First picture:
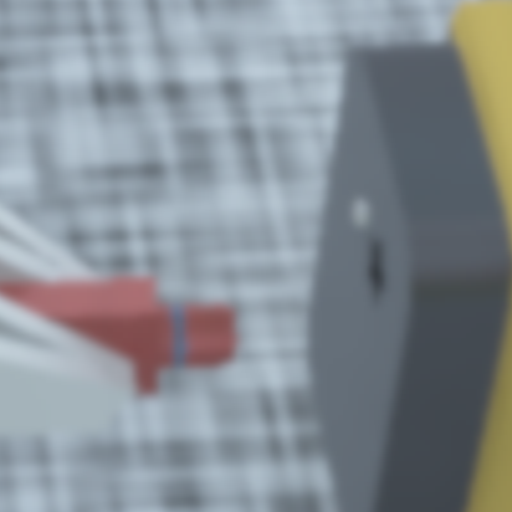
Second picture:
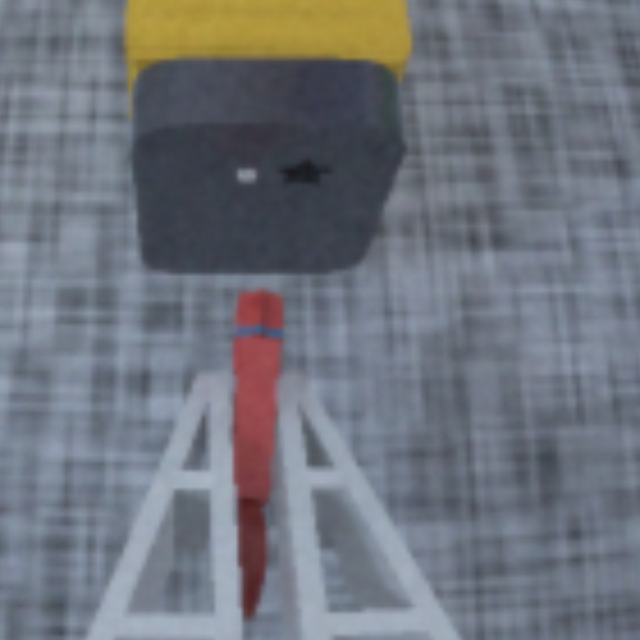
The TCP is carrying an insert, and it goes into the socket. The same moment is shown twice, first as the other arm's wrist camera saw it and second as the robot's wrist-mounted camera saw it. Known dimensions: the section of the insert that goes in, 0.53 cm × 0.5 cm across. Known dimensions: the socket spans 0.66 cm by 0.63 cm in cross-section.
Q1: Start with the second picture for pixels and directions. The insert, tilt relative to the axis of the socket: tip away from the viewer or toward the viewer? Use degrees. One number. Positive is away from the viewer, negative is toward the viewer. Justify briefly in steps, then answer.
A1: If it were straight, the insert would be seen about 69° from end-on
It's seen about 73° from end-on
Its tail end leans 73 - 69 = 4° away from the viewer, so its tip points toward the viewer
So: -4
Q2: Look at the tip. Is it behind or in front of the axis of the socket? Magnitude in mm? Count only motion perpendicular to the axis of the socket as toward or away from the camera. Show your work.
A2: The second picture: tip at [260, 294], socket at [304, 173]
The first picture: tip at [235, 333], socket at [376, 268]
Let g be the gap along the axis, d the offset away from the second picture's camera, and s the offset to the right in the second picture
s ≈ -5.4 mm
In the second picture it looks 13.3 mm out along the axis: 0.89 g + 0.46 d + 0.01 s = 13.3
In the first picture it looks 4.7 mm across the axis (down is positive): 0.77 d + 0.64 s = 4.7
Solving: g = 9.5 mm, d = 10.6 mm
So: 10.6 mm behind
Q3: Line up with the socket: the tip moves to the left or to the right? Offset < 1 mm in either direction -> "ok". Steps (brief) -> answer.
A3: Tip at [260, 294], socket at [304, 173]
Gap along the axis ≈ 9.5 mm
Pushed straight in, it lands at [258, 217]
Its miss has a component of 47.9 px to the left
Scale that way ≈ 8.95 px/mm
Offset = 47.9 / 8.95 = 5.4 mm
So: right
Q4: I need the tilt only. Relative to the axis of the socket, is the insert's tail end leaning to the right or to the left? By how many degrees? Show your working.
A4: Tip at [260, 294]
30 mm back along its center line: [242, 562]
If it were straight, that would be at [267, 561]
The difference has a component of 25.3 px to the left
At about 9.56 px/mm, that's 25.3 / 9.56 = 2.6 mm
Its tail end leans asin(2.6 / 30) = 5° that way, so its tip points to the right
So: 5° left
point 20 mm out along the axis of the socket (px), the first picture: [124, 280]
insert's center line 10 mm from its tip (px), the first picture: [113, 338]
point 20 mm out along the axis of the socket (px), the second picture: [313, 351]
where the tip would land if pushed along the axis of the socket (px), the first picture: [351, 327]
